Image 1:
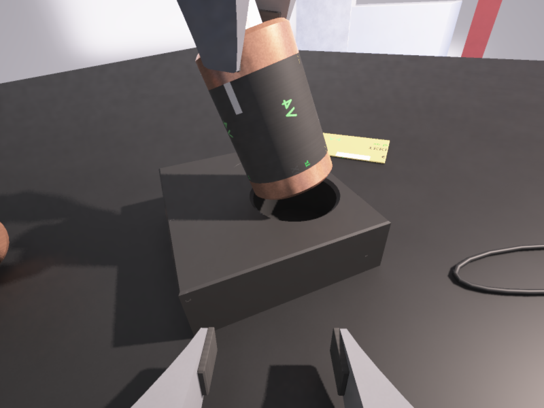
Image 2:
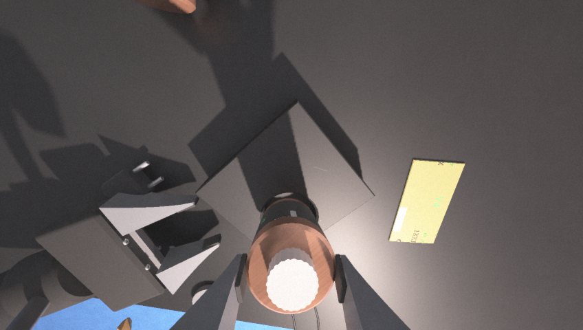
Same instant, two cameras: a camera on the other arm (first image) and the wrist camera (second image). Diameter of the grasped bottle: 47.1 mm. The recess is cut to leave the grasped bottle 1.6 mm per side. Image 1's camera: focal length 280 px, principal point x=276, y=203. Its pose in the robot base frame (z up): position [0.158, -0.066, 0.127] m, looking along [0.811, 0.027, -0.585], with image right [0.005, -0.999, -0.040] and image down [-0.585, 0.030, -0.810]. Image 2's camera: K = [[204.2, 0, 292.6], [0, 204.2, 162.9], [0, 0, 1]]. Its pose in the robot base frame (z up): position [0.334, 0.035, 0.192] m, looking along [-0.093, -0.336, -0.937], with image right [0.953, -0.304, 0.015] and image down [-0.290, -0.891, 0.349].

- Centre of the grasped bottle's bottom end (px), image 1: x=293, y=179
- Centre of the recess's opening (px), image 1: x=294, y=193
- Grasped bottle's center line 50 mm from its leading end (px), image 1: x=260, y=93
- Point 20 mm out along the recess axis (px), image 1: x=294, y=163
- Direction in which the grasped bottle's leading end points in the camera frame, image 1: [0.35, 0.83, 0.43]
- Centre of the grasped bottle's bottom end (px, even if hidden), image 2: x=288, y=224
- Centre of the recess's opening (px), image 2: x=289, y=217
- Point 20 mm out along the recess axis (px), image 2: x=289, y=232
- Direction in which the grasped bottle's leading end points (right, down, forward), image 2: [-0.05, -0.01, 1.00]
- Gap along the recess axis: 10.1 mm
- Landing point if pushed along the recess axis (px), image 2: x=288, y=217
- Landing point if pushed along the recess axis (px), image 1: x=293, y=194
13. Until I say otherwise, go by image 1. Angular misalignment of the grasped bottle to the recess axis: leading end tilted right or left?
Right
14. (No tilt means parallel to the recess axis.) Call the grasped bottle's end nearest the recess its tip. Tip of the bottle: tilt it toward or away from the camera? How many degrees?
Away, 7°
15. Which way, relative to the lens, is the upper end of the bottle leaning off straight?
Away from the lens
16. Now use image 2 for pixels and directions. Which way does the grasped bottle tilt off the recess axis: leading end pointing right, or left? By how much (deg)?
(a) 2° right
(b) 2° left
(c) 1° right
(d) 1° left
b
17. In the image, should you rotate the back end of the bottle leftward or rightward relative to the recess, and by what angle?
Leftward, 2°
